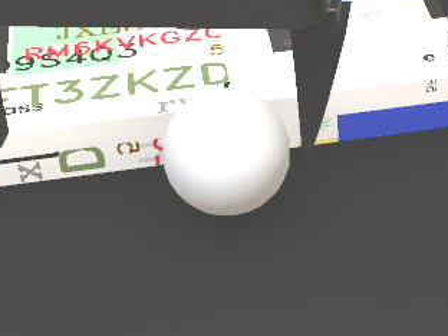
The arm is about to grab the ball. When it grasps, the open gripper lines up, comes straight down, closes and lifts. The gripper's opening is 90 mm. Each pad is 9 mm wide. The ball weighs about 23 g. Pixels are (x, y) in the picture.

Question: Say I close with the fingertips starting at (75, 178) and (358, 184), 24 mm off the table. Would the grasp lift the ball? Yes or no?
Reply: No
